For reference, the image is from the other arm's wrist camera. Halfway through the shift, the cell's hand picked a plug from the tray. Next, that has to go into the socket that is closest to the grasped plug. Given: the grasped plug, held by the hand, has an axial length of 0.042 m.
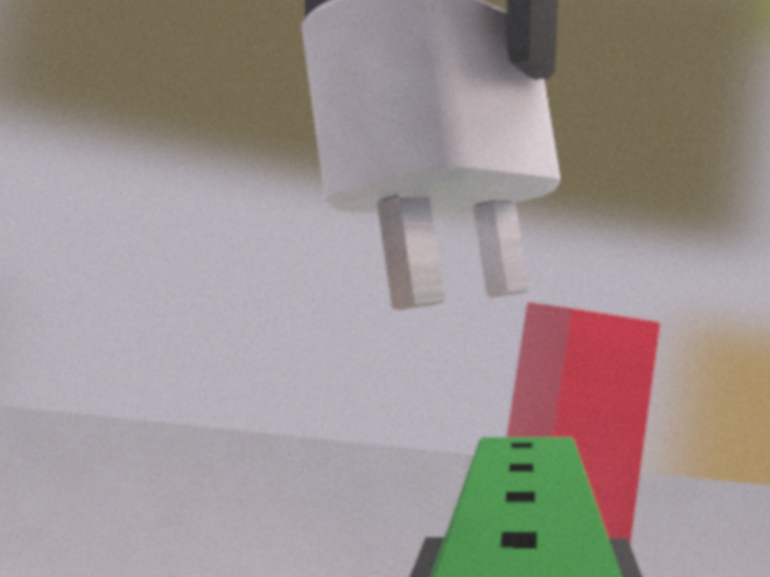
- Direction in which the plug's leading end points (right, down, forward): [0.16, 0.98, -0.10]
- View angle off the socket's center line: 75°
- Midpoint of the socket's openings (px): (519, 516)
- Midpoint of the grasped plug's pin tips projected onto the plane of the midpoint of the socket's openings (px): (465, 516)
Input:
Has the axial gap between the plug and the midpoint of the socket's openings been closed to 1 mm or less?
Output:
No
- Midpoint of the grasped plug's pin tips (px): (467, 300)
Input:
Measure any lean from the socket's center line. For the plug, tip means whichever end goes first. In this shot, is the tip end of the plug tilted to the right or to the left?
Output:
It's tilted to the right.
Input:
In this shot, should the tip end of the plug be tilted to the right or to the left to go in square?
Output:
It should be tilted to the left.
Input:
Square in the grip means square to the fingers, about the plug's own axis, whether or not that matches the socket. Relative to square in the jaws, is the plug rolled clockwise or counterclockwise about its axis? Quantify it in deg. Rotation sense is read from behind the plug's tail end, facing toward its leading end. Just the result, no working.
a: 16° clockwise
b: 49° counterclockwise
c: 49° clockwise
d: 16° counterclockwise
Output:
a
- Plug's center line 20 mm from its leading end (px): (447, 167)
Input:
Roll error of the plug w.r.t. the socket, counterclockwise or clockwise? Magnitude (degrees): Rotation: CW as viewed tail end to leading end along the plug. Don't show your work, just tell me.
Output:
32° clockwise
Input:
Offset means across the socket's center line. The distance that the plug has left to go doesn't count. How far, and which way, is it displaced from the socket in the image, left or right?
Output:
7.7 mm left
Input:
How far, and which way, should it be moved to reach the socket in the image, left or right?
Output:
7.7 mm right
